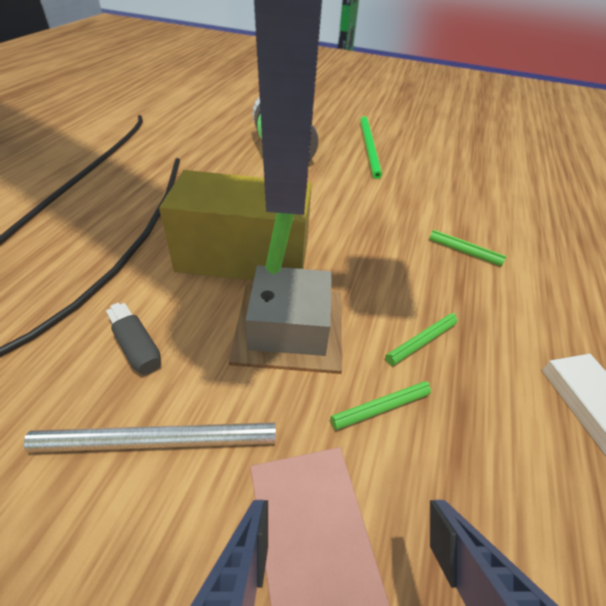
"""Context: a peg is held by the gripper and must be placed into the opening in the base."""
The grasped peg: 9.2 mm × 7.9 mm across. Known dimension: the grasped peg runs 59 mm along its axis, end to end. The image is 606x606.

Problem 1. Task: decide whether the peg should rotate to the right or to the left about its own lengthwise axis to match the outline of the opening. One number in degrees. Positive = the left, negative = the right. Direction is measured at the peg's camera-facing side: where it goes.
0
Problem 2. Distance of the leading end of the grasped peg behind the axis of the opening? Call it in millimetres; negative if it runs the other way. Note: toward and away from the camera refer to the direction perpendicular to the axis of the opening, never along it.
-11.7
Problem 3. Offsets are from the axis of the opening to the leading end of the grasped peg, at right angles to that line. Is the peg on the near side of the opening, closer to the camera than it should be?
Yes
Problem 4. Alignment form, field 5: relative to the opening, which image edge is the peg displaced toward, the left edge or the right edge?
Right edge
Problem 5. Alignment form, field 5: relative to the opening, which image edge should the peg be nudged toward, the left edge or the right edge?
Left edge
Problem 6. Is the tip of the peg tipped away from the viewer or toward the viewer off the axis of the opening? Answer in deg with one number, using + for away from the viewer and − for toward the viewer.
1
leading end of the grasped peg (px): (273, 267)
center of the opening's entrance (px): (267, 295)
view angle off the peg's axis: 49 degrees
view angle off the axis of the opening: 45 degrees
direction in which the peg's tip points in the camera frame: [-0.22, 0.68, 0.70]
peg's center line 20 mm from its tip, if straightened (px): (273, 236)
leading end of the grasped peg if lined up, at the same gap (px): (267, 253)
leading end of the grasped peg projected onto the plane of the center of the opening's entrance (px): (273, 309)
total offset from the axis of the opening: 12.1 mm
